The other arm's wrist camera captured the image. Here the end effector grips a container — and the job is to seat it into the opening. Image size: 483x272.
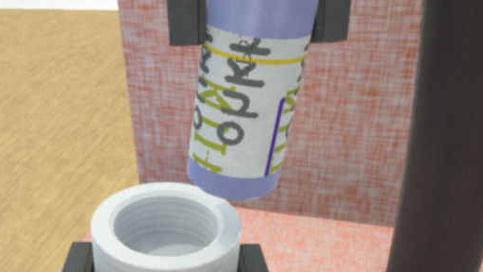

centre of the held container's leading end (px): [230, 181]
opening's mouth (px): [166, 220]
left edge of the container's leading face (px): [193, 177]
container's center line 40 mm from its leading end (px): [255, 41]
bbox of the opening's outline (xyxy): [112, 192, 219, 253]
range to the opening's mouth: 16.6 cm
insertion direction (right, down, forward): [0.00, 0.80, 0.60]

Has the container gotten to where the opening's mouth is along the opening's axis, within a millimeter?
no
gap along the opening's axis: 12.5 mm
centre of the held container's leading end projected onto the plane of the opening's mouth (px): [227, 216]
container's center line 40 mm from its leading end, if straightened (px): [243, 42]

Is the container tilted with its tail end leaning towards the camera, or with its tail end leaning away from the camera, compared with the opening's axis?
away

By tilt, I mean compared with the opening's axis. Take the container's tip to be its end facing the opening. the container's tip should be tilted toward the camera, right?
no

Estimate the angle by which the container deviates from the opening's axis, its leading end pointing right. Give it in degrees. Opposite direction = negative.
-4.1

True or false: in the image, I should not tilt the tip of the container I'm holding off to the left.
True

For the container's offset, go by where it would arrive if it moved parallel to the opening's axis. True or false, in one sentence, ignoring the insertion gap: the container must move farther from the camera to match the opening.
False, it must not move farther from the camera.

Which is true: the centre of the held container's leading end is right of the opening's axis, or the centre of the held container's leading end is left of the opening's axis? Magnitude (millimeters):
right, 18.5 mm
